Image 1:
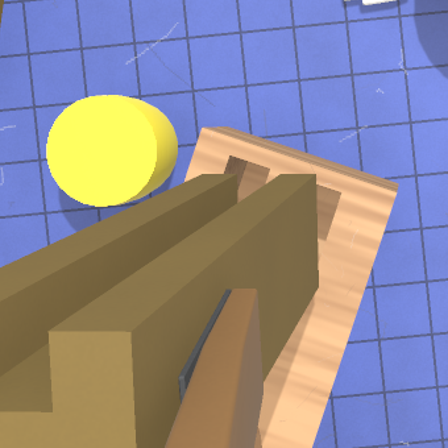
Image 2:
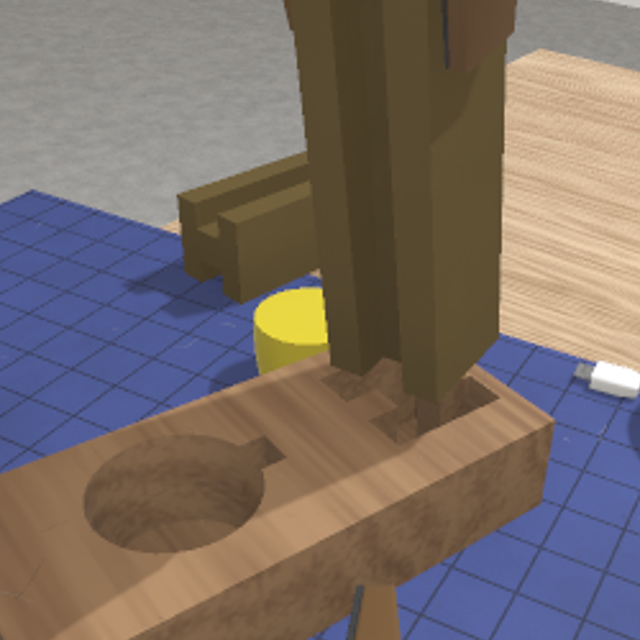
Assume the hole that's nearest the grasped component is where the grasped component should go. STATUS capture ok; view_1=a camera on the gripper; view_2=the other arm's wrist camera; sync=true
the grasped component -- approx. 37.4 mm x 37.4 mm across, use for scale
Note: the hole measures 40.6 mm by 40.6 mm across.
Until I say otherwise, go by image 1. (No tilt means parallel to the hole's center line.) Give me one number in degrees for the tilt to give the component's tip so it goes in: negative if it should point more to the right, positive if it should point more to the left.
+3°
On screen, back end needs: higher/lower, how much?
Higher, 5°
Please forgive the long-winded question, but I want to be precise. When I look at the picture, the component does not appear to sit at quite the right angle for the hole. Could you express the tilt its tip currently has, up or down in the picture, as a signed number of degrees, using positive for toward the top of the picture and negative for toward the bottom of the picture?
+5°
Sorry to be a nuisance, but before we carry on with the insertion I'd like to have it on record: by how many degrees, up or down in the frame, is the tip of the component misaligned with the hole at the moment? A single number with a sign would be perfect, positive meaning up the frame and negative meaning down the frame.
+5°
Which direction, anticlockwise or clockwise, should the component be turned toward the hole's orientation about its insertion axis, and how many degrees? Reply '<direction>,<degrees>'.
clockwise,19
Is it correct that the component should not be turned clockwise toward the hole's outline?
No
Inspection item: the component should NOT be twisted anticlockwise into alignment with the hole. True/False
True
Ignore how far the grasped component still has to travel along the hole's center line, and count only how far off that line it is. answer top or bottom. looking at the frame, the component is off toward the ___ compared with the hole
top
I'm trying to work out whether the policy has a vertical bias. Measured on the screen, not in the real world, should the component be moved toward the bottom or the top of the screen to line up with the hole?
Bottom
